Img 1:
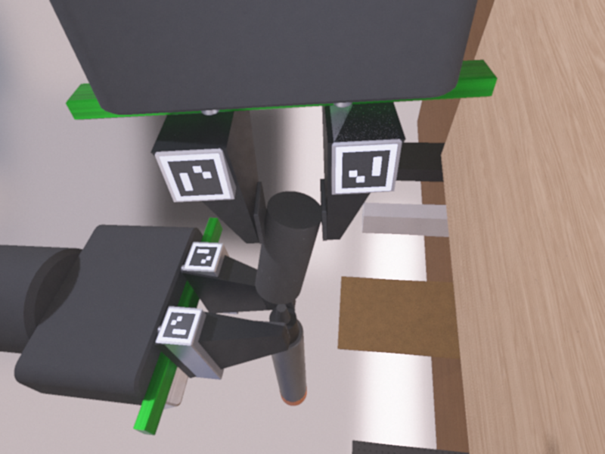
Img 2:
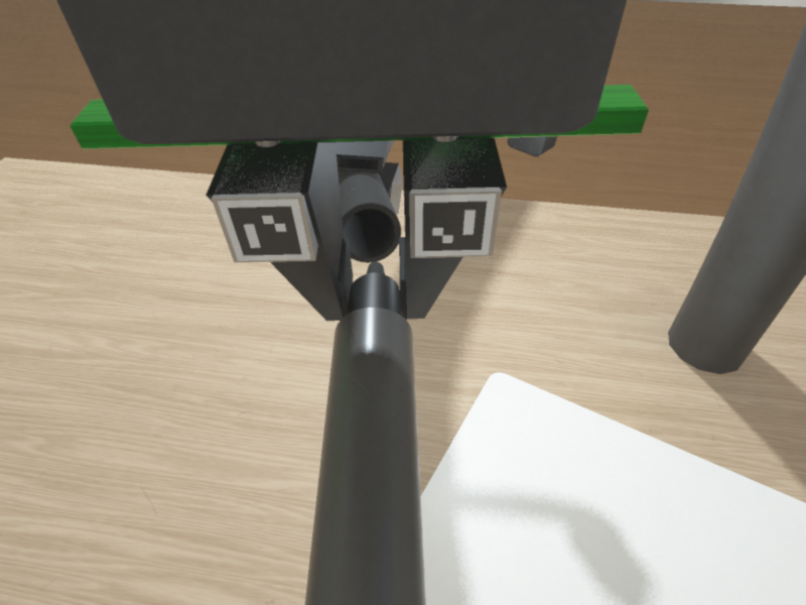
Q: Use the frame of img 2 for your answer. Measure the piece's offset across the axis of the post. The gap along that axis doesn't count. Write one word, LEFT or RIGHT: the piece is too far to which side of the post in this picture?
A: LEFT

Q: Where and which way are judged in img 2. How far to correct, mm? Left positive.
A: -2 mm

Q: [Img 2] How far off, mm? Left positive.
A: 2 mm

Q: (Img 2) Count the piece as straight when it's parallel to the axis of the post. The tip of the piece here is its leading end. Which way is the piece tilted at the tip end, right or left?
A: Right

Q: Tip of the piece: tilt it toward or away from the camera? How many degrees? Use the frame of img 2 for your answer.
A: Away, 11°
